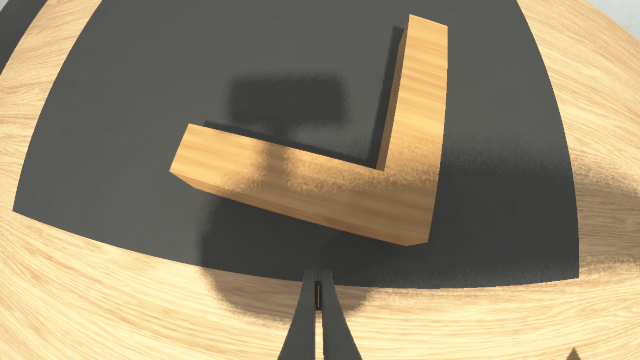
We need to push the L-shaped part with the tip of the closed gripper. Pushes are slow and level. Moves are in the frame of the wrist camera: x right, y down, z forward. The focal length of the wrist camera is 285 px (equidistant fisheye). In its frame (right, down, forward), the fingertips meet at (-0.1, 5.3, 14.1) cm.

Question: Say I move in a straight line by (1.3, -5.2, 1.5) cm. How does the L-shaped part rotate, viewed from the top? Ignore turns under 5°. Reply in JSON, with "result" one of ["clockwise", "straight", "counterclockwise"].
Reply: {"result": "straight"}

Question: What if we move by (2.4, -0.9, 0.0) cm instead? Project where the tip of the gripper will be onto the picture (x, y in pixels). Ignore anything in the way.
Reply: (365, 265)
